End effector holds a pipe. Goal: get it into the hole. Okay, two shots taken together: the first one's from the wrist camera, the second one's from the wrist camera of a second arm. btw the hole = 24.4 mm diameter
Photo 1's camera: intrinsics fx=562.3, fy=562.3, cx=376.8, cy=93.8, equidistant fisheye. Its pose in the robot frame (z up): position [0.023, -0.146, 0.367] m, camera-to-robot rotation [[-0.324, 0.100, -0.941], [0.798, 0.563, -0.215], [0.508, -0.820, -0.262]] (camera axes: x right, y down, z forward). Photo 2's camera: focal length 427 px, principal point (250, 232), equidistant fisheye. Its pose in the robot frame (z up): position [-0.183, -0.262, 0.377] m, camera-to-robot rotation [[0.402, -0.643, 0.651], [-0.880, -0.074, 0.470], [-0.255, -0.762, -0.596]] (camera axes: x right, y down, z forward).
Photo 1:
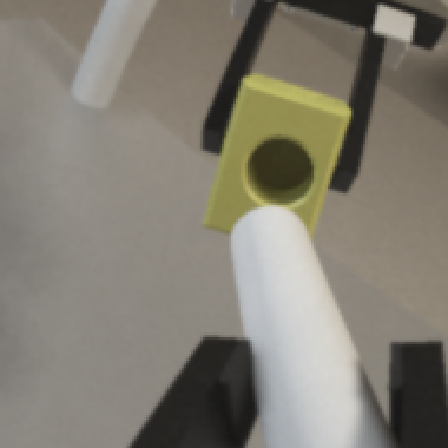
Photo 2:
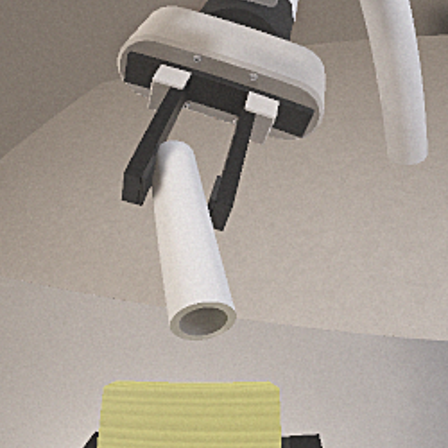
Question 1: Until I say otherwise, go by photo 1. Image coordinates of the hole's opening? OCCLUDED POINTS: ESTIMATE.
(279, 173)
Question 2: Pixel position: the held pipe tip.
(269, 240)
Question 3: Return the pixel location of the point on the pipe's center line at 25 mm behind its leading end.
(281, 287)
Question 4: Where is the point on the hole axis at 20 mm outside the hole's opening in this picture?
(276, 186)
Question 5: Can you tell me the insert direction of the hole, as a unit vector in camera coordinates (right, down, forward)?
[-0.12, -0.06, 0.99]
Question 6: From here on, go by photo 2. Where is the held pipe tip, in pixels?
(203, 322)
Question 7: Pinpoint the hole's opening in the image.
(200, 407)
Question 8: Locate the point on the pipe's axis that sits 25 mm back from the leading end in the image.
(192, 268)
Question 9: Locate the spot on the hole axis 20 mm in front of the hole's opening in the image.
(202, 342)
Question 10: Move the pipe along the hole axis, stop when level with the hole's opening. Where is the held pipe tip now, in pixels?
(199, 416)
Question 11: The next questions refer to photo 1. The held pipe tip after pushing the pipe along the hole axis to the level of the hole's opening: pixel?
(275, 211)
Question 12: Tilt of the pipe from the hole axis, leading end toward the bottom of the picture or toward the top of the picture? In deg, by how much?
12 deg up
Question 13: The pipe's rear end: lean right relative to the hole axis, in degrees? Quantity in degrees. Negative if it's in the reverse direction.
+10
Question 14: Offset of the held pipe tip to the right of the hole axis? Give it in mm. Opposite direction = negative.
-2.0
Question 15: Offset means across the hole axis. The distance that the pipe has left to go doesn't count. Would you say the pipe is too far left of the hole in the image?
Yes
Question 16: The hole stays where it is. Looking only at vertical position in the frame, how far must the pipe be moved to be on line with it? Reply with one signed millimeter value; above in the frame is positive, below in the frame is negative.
+13.9 mm
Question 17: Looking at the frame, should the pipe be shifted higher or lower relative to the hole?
Higher
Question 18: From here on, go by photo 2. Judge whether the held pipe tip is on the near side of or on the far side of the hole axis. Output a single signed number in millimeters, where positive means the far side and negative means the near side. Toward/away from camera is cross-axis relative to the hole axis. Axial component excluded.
+14.1
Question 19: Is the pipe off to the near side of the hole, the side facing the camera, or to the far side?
far
